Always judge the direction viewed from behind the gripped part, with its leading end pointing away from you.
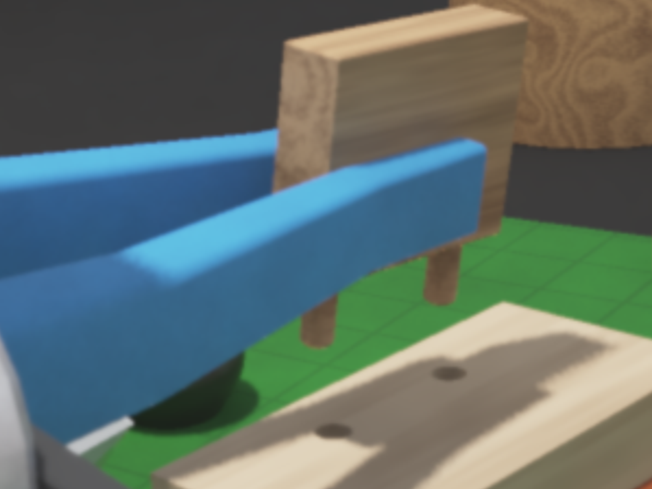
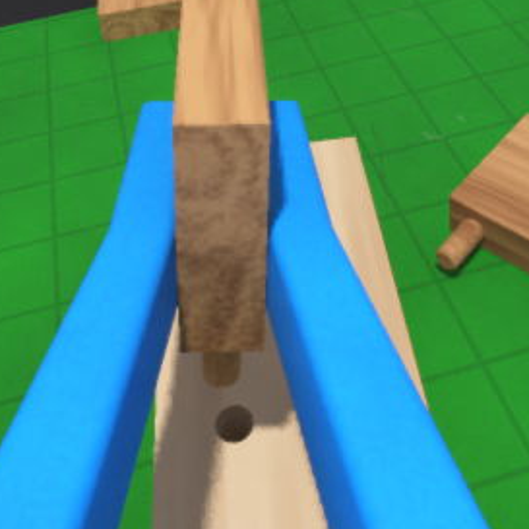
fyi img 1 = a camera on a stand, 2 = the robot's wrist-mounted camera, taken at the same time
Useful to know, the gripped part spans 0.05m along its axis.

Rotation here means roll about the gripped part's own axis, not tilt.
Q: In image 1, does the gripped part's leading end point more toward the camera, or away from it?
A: Away
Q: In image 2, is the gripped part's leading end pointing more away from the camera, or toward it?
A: Away
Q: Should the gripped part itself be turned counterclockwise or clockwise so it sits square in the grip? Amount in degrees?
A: 0.0°
